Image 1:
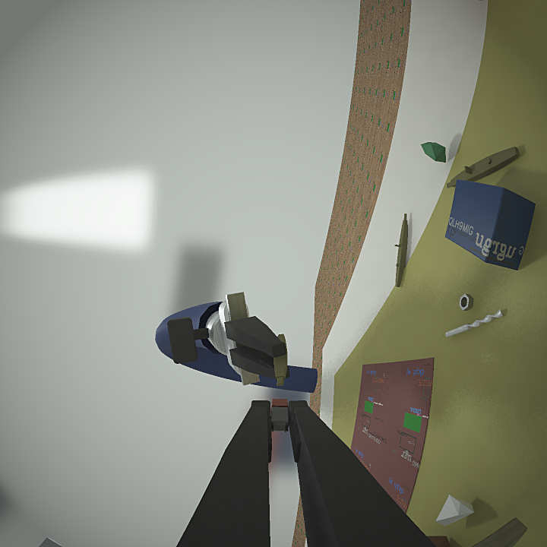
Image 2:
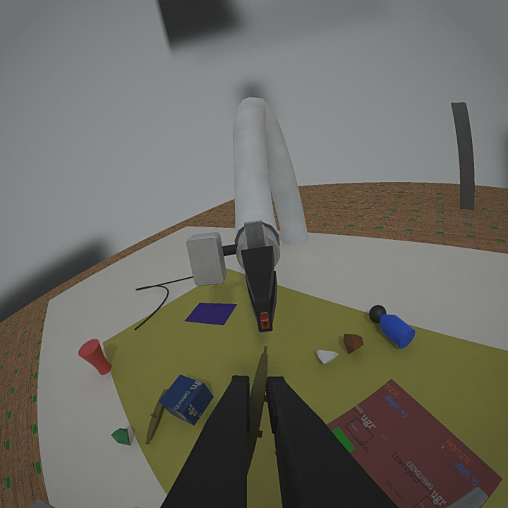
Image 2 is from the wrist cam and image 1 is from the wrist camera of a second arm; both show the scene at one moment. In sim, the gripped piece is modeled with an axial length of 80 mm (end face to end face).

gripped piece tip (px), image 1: [280, 384]
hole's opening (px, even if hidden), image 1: [279, 403]
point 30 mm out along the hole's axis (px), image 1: [279, 381]
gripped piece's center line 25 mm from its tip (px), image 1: [280, 365]
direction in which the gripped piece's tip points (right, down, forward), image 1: [-0.07, 0.14, -0.99]
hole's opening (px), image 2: [265, 324]
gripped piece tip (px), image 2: [265, 347]
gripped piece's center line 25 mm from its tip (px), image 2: [260, 380]
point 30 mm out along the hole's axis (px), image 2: [268, 356]
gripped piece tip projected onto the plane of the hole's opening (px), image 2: [263, 324]
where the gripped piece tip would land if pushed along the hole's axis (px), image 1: [279, 401]
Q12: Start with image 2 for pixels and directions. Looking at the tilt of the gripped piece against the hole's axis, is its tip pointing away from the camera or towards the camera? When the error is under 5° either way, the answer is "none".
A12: none
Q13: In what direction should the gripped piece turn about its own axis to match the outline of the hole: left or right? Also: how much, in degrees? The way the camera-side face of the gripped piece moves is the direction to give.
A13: Unclear from this view: somewhere between 23° left and 13° right. I'd look again from closer, or from another side.
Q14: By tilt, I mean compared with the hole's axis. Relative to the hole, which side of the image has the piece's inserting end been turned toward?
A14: Right
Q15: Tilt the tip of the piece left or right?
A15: Left
